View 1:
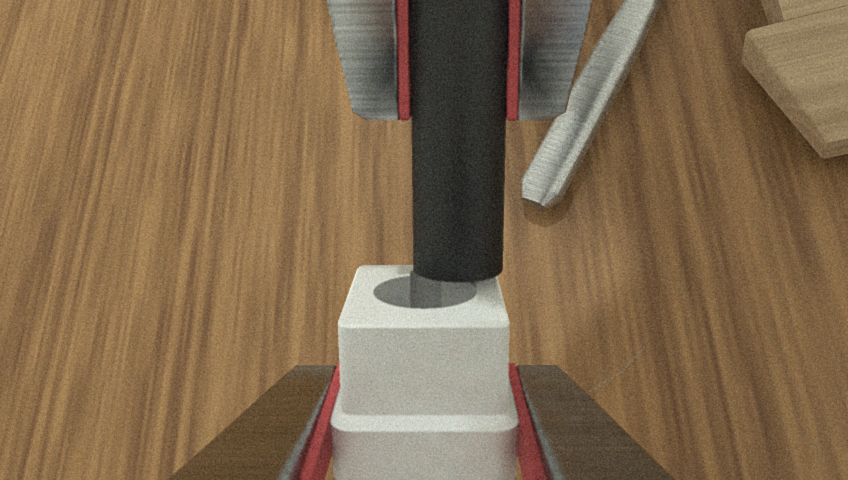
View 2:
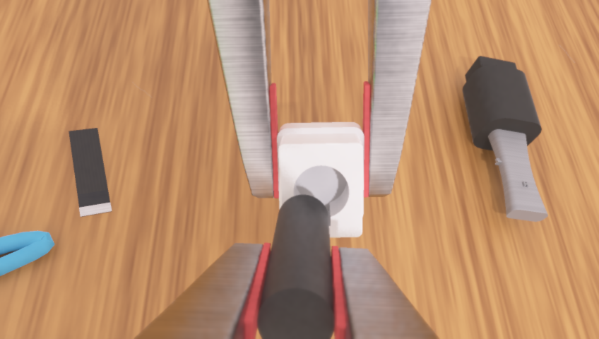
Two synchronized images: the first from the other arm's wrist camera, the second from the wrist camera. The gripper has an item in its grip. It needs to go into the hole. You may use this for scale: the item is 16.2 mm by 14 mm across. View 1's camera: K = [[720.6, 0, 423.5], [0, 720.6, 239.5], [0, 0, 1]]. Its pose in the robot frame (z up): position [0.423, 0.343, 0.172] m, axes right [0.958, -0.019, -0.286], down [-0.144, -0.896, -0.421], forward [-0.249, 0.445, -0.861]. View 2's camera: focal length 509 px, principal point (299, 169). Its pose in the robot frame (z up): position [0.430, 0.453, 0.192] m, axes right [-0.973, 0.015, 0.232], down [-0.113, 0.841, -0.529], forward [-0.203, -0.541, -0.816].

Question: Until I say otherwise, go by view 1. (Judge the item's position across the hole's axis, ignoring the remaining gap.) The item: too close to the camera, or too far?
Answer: Too far
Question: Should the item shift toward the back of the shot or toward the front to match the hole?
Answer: Toward the front
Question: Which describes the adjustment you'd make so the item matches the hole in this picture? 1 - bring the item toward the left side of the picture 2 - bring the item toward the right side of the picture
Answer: 1
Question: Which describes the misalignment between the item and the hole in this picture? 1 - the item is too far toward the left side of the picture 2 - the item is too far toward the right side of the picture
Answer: 2
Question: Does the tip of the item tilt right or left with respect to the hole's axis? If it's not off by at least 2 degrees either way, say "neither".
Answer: neither
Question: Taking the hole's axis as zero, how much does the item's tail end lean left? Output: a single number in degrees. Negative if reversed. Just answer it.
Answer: 0
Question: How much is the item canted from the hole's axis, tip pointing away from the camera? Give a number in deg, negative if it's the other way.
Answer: 0
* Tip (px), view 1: (457, 268)
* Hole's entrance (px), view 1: (424, 290)
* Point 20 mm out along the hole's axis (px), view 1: (423, 154)
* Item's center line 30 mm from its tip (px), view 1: (458, 70)
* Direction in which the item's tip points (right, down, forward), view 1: [0.01, 0.97, 0.26]
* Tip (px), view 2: (303, 218)
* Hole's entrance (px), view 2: (321, 192)
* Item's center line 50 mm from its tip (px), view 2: (296, 321)
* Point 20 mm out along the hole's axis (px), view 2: (321, 219)
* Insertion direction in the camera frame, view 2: [0.03, -0.28, 0.96]
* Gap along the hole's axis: 1 mm
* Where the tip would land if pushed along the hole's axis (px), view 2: (303, 216)
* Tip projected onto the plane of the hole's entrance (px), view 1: (457, 275)
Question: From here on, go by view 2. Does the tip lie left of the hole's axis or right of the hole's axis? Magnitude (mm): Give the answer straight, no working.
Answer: Left, 5 mm
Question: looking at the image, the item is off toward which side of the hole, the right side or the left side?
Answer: the left side
